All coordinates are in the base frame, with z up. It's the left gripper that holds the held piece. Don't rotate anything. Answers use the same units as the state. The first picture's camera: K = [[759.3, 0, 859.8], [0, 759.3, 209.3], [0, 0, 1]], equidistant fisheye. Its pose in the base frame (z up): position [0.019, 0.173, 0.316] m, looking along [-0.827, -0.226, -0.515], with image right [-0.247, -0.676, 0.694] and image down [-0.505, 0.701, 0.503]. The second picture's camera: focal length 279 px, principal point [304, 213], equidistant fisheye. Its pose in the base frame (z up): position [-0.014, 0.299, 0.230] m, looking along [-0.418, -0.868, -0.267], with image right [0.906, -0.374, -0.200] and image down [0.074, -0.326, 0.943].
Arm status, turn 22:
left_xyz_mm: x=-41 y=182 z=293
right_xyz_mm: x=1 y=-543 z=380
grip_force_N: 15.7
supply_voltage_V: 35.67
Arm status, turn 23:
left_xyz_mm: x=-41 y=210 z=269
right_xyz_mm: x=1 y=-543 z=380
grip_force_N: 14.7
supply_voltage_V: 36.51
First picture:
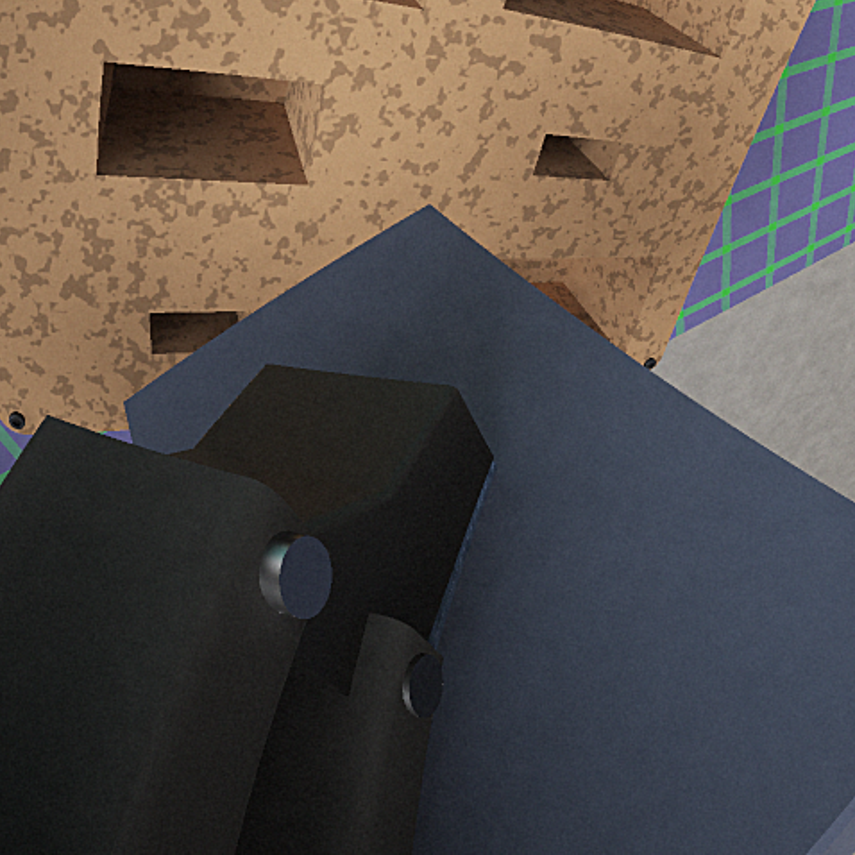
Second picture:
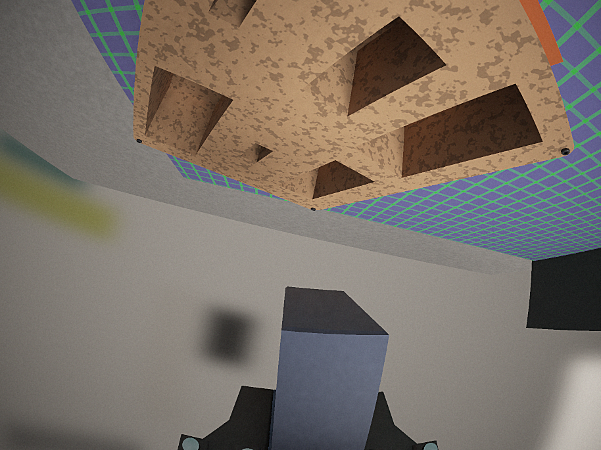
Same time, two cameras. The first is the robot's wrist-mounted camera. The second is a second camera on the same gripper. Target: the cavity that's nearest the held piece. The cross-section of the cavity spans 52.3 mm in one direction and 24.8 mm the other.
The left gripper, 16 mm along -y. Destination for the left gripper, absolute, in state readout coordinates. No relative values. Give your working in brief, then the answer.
Now at x=-41 y=210 z=269
Move by x=0 y=-16 z=0
x: -41 + 0 = -41
y: 210 - 16 = 194
z: 269 + 0 = 269
=> x=-41 y=194 z=269
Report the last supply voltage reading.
36.51 V
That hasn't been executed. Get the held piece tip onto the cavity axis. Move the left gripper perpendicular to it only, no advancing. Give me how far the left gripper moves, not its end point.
x=5 y=8 z=0
